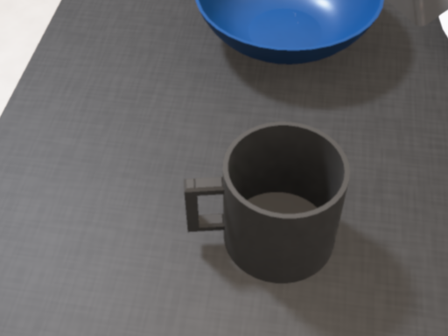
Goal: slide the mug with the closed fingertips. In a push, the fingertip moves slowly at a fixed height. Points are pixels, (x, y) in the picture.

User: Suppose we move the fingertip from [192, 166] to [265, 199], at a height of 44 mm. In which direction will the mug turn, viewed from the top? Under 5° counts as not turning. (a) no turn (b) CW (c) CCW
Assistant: a

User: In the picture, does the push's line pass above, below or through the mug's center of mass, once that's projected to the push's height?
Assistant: Through it

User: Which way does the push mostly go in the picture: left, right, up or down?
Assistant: right
